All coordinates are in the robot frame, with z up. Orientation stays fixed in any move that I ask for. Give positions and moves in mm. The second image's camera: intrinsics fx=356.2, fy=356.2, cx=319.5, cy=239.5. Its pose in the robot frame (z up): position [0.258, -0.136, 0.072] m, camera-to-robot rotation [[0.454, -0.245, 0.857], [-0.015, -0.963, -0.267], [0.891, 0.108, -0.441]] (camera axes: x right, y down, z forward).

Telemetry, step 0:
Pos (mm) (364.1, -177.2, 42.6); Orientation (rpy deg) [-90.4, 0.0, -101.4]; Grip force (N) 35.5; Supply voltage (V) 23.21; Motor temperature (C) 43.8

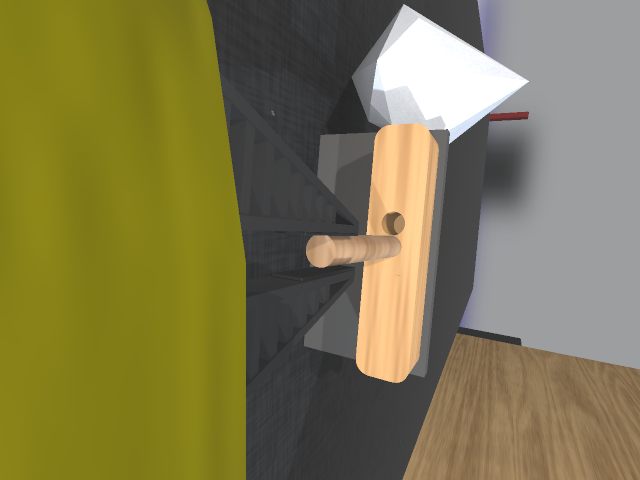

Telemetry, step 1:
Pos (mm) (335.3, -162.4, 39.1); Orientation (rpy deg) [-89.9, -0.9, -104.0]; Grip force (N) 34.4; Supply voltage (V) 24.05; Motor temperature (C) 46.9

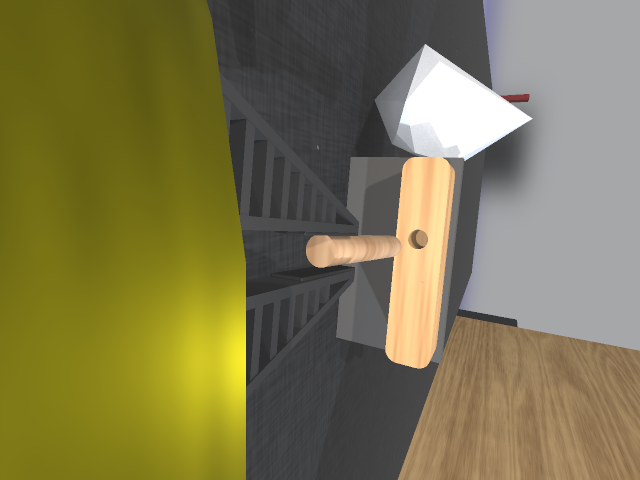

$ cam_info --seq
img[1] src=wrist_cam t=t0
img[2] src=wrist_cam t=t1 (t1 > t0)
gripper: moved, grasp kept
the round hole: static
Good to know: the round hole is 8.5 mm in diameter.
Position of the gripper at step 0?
(364.1, -177.2, 42.6)
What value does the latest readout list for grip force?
34.4 N
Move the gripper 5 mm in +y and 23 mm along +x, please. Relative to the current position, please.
(23.0, 5.0, 0.0)
